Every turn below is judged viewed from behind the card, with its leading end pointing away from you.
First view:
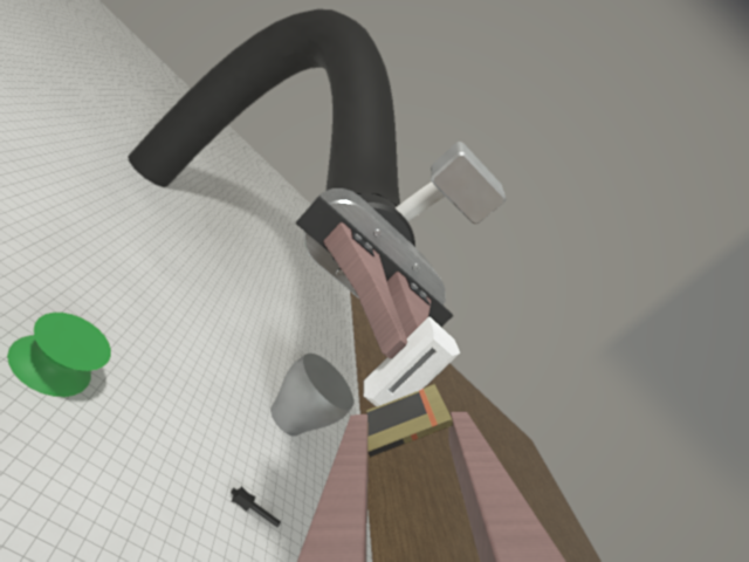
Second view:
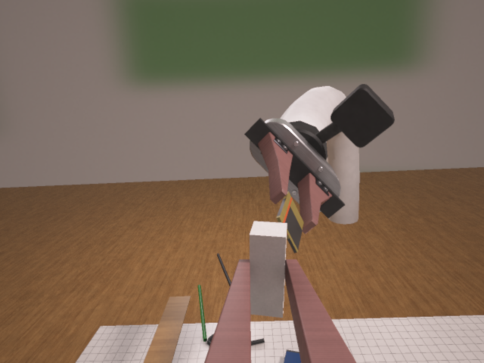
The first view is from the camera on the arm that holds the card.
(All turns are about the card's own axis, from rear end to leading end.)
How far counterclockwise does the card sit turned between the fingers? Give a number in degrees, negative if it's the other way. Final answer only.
+20

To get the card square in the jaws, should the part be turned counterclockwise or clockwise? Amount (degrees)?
Clockwise, 20°

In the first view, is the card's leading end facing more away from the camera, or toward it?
Away
